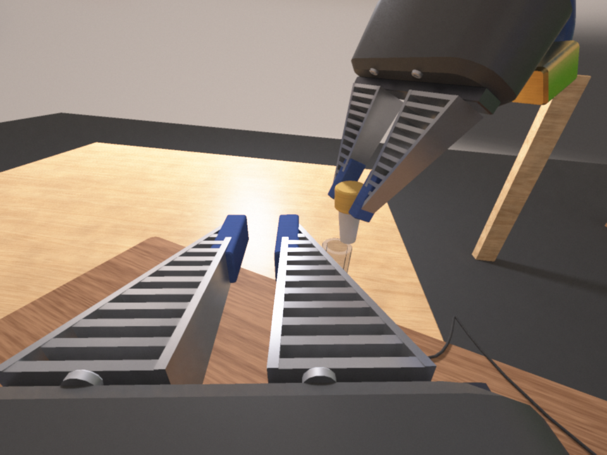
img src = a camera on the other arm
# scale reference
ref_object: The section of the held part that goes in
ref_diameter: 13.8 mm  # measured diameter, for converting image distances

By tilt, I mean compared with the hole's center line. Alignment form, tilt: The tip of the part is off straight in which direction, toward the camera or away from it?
The tip is off straight by 4° away from the camera.
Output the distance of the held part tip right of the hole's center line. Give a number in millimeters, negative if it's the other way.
+6.2
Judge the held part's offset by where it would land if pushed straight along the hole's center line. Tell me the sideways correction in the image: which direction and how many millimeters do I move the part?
Left, 6.2 mm
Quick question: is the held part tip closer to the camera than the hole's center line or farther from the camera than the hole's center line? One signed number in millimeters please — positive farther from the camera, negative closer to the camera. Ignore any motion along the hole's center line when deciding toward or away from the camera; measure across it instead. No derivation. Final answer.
-0.2
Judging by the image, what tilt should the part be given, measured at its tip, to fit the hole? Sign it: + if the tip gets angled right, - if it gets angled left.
-5°
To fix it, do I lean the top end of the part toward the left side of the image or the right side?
Right side
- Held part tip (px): (347, 239)
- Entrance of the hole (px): (337, 245)
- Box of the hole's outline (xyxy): [326, 240, 347, 251]
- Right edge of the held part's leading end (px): (355, 240)
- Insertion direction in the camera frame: [-0.07, 0.86, 0.50]
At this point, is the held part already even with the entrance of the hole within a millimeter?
No
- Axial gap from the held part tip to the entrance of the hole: 6.6 mm
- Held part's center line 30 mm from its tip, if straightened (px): (355, 198)
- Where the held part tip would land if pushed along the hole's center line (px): (346, 247)
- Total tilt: 6 deg
